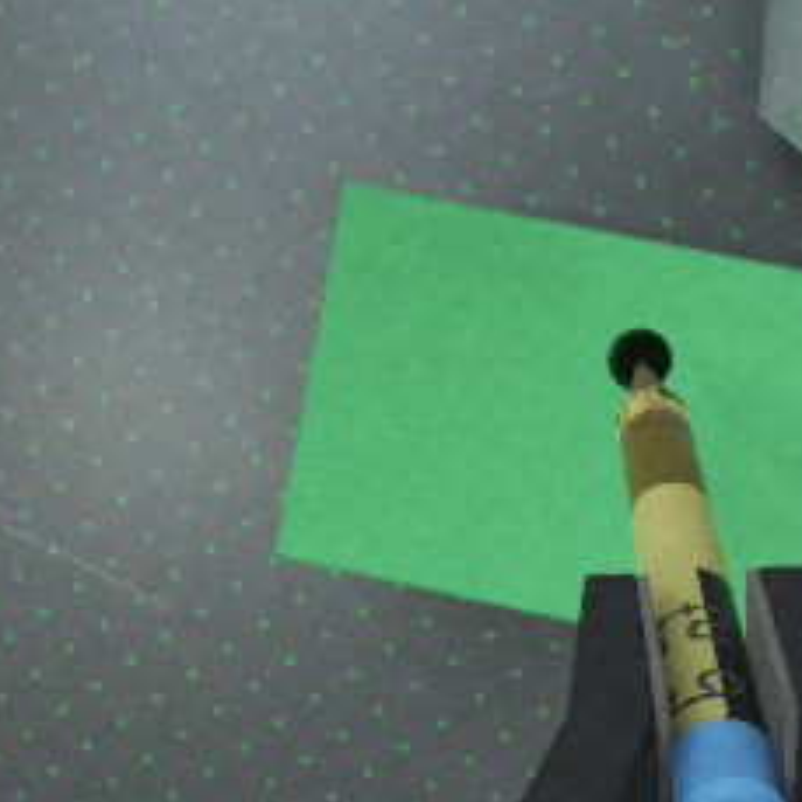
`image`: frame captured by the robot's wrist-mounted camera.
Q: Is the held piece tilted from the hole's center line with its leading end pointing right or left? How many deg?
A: 5° left

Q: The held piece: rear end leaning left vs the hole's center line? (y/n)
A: no

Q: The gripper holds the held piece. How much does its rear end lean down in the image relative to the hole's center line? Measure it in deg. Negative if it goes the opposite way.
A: 20
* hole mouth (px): (640, 360)
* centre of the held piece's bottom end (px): (640, 362)
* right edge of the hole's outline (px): (672, 360)
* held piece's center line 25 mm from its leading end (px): (657, 446)
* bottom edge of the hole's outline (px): (639, 392)
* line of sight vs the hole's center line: 0°
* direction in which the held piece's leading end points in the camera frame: [0.03, -0.45, 0.89]

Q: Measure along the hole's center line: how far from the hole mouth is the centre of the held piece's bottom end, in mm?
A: Unclear when looking along the axis: probably 11 to 32 mm. A look from the side would settle it.
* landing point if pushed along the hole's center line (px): (641, 362)
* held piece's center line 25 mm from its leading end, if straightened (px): (639, 363)
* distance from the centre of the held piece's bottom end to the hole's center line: 0.4 mm
